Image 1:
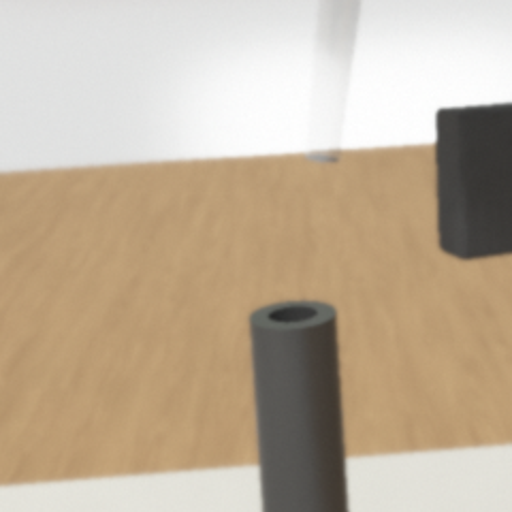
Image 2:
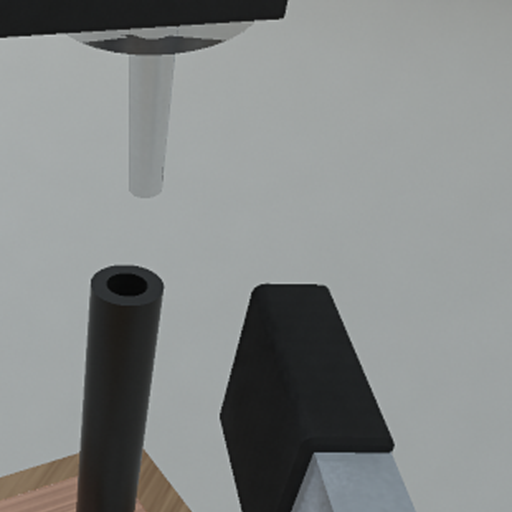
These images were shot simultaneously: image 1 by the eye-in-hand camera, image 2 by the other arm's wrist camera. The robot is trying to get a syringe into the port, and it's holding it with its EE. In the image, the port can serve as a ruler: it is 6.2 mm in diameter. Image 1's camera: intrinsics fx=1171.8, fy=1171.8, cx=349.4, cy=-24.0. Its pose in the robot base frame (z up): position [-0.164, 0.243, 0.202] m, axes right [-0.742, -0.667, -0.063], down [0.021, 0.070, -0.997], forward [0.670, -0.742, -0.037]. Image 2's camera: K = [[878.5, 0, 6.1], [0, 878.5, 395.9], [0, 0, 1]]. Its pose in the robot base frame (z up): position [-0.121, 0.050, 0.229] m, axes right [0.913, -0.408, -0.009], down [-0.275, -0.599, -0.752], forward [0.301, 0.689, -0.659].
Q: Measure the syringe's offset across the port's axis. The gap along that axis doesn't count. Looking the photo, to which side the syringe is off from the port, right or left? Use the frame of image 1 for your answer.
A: Right

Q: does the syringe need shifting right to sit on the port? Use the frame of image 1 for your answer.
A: no

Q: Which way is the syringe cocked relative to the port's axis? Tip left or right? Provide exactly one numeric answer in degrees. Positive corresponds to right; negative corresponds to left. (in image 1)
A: -10
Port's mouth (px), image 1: (292, 314)
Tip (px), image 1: (322, 158)
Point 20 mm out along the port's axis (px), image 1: (282, 154)
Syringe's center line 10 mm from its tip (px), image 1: (330, 79)
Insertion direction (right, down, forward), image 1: [0.06, 1.00, 0.04]
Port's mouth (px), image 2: (127, 284)
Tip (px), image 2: (145, 187)
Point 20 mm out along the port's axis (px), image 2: (139, 159)
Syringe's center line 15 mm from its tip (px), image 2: (150, 82)
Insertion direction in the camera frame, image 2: [0.01, 0.75, 0.66]
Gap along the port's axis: 18.7 mm
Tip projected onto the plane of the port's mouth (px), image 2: (133, 305)
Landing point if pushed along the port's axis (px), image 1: (331, 305)

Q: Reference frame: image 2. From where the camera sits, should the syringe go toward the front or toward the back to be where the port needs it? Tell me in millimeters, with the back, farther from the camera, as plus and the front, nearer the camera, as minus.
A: +5.2 mm

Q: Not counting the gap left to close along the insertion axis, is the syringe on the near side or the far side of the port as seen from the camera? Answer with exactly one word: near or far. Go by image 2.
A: near
